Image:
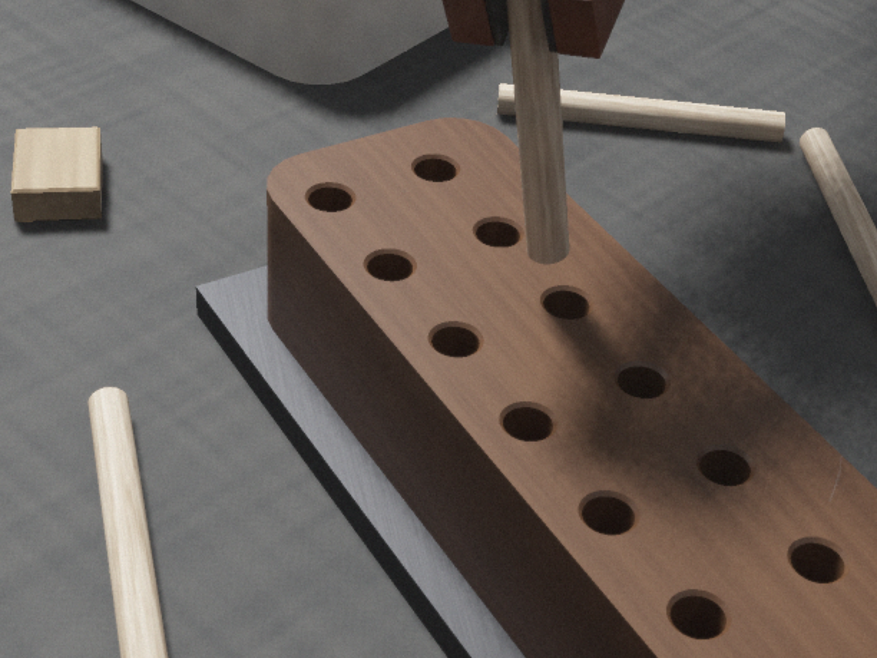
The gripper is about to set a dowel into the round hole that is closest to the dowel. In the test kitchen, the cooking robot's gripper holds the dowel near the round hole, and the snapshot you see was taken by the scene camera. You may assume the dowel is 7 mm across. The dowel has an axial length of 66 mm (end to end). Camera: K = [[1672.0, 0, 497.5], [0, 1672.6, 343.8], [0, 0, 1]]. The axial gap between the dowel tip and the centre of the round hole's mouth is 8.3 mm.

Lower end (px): (548, 250)
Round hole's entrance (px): (566, 302)
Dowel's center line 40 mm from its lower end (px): (534, 46)
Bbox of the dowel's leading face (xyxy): [527, 236, 569, 264]
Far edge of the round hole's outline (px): (568, 287)
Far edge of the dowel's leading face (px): (550, 236)
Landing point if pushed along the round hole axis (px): (543, 289)
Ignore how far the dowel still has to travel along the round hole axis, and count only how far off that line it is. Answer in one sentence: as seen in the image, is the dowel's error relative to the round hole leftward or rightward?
Its error is leftward.
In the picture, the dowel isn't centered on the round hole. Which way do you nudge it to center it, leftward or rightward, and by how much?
Rightward, 4 mm
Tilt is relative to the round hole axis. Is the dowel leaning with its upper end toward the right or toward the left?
Its upper end is leaning toward the left.
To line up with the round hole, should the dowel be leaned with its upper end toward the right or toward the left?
Its upper end should be leaned toward the right.
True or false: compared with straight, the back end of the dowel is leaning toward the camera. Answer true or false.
true
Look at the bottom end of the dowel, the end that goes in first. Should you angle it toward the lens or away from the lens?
toward
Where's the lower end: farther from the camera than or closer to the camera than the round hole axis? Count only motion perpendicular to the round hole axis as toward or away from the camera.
Farther
